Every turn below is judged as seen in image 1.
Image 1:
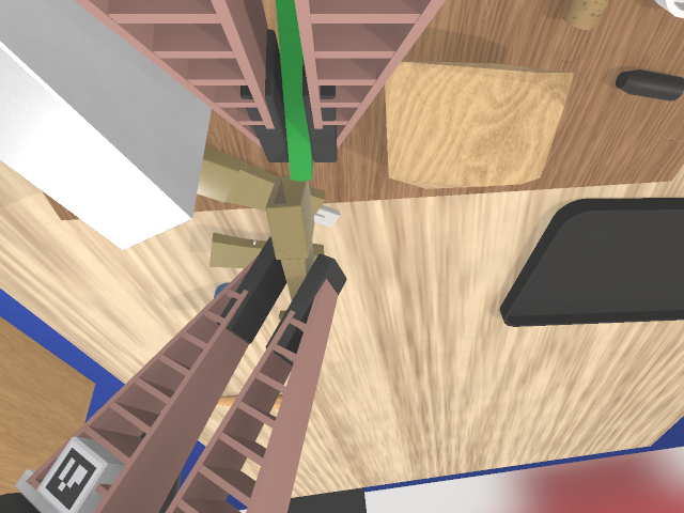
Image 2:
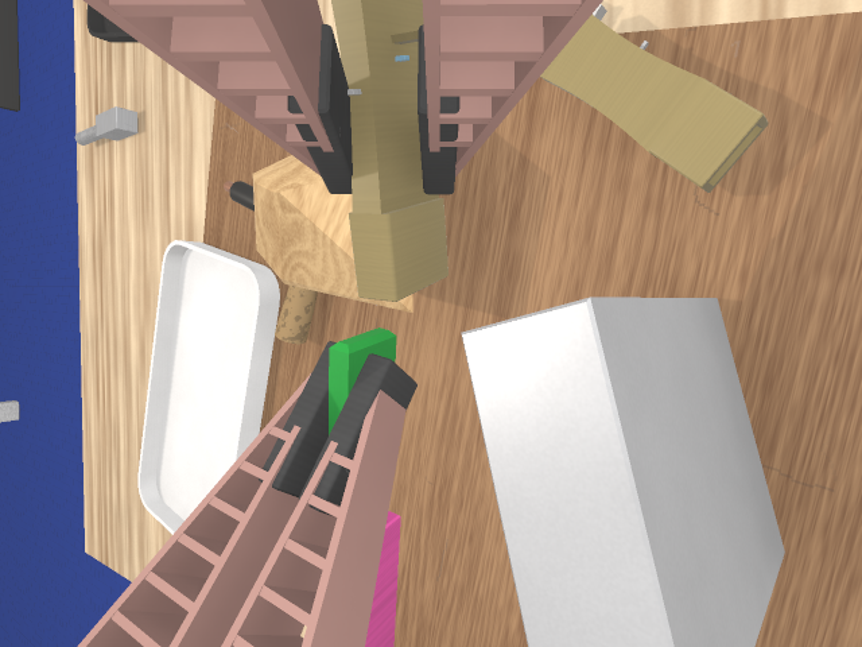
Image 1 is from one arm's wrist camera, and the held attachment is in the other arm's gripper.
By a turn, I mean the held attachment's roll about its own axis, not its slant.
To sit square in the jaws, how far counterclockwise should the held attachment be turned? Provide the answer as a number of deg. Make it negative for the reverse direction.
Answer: -31
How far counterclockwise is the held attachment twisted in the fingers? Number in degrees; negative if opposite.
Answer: 31
